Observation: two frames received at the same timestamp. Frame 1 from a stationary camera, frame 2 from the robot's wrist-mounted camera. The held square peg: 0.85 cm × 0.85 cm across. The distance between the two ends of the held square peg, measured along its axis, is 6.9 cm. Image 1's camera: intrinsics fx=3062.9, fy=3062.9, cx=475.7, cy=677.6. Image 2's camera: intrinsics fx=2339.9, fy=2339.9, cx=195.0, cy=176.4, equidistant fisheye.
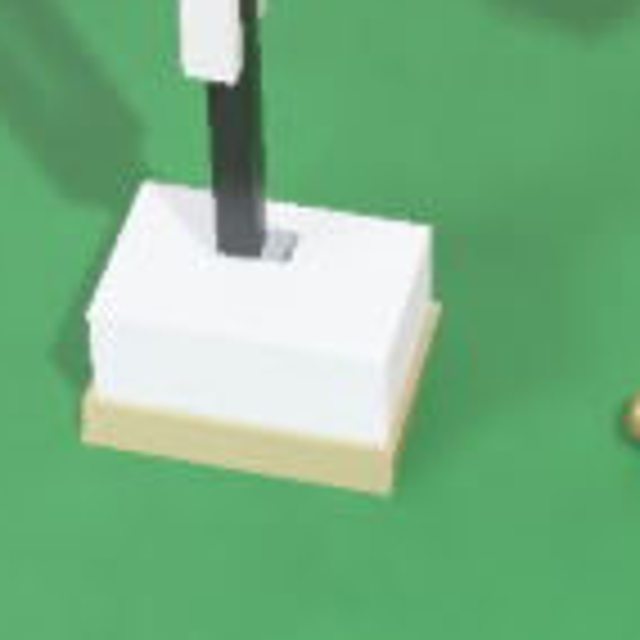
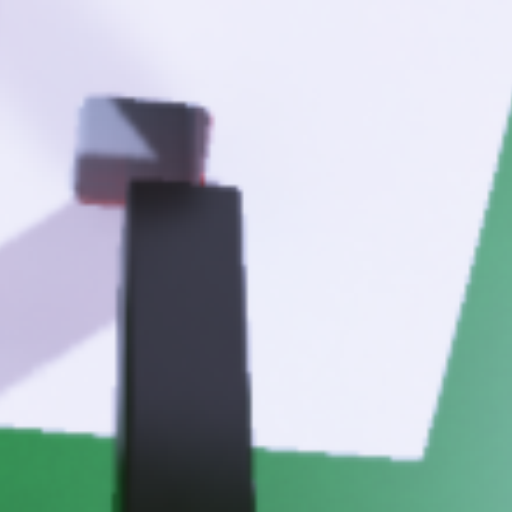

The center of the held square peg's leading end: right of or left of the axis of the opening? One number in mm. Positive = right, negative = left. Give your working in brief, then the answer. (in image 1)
Tip at (242, 244), opening at (270, 243)
Gap along the axis ≈ 1.9 mm
Pushed straight in, it lands at (243, 252)
Its miss has a component of 28.1 px left
Scale that way ≈ 5.21 px/mm
Offset = 28.1 / 5.21 = 5.4 mm
Answer: -5.4
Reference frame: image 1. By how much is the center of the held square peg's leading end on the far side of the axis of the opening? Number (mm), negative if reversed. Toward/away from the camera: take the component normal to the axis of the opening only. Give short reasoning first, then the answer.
Image 1: tip at (242, 244), opening at (270, 243)
Image 2: tip at (179, 223), opening at (139, 154)
Let g be the gap along the axis, d the offset away from image 1's camera, and s the offset to the right in image 1
s ≈ -5.4 mm
In image 1 it looks 0.0 mm out along the axis: 0.74 g + 0.68 d = 0.0
In image 2 it looks 3.0 mm across the axis (right is positive): -0.98 d - 0.19 s = 3.0
Solving: g = 1.9 mm, d = -2.0 mm
Answer: -2.0
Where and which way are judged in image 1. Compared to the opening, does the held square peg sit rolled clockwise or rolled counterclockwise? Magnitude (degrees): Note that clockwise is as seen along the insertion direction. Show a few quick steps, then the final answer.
Across its tip, its midline runs from (223, 241) to (261, 247)
Matched to the opening, that would run from (223, 241) to (261, 247)
So it's rolled about 0°
Answer: 0 degrees
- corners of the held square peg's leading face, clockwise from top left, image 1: (228, 228), (266, 234), (256, 260), (218, 254)
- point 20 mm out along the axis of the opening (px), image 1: (267, 164)
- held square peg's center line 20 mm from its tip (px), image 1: (238, 164)
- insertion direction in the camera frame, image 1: [-0.02, 0.63, 0.77]
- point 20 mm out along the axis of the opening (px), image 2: (137, 331)
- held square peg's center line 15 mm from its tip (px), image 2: (180, 356)
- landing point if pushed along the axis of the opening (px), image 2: (179, 207)
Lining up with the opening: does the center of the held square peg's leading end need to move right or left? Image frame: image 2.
left
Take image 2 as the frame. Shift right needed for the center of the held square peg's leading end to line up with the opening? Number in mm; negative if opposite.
-3.0
